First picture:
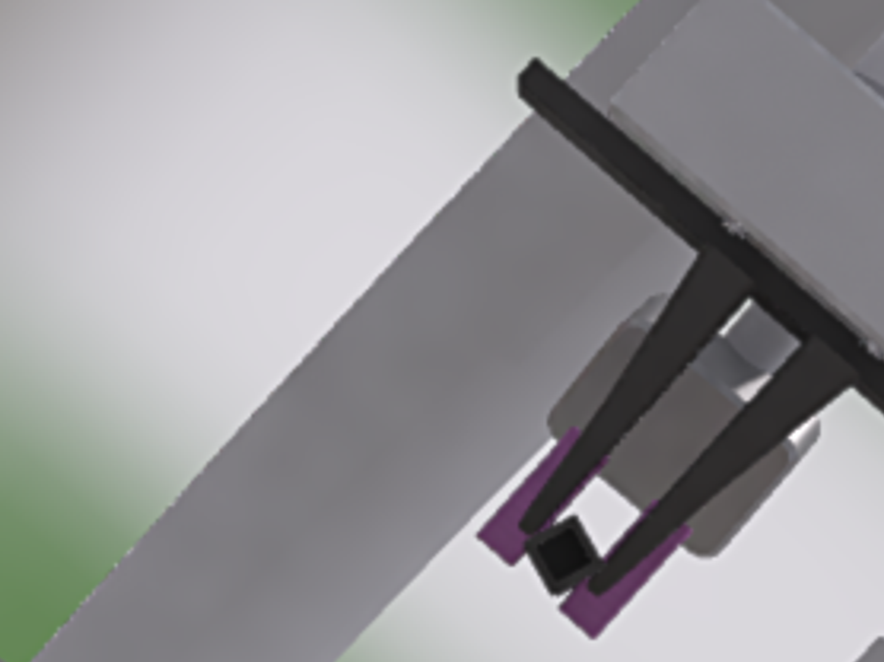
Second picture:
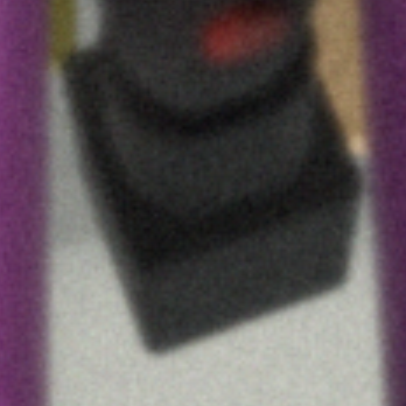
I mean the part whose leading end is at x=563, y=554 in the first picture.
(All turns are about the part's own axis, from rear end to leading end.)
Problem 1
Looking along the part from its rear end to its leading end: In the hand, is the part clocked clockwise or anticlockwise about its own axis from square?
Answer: anticlockwise
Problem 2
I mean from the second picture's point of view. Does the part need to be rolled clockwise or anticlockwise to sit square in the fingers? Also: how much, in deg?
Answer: clockwise, 19°
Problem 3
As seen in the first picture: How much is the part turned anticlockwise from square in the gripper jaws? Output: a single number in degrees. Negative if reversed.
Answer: -19
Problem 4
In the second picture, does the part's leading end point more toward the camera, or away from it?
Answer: away
